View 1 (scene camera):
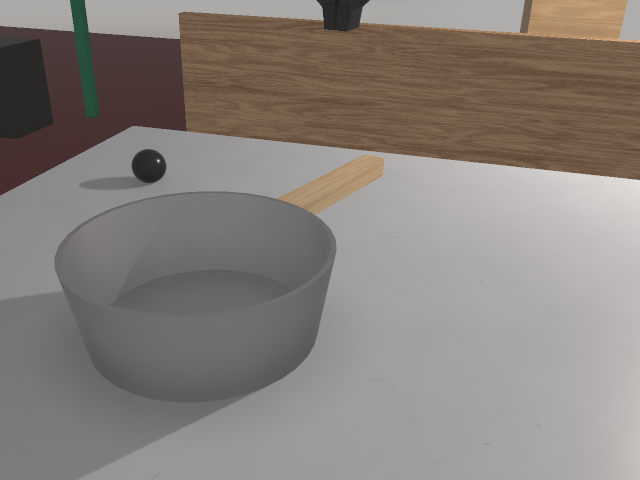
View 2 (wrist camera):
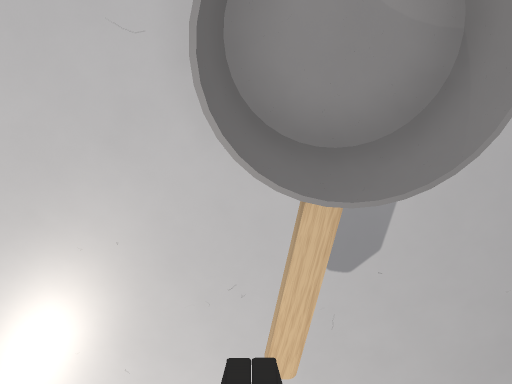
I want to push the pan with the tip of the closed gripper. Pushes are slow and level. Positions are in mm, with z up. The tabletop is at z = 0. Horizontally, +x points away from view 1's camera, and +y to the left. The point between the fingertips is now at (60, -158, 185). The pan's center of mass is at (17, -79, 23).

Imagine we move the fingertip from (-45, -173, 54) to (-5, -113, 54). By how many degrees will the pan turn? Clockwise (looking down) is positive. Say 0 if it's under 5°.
0
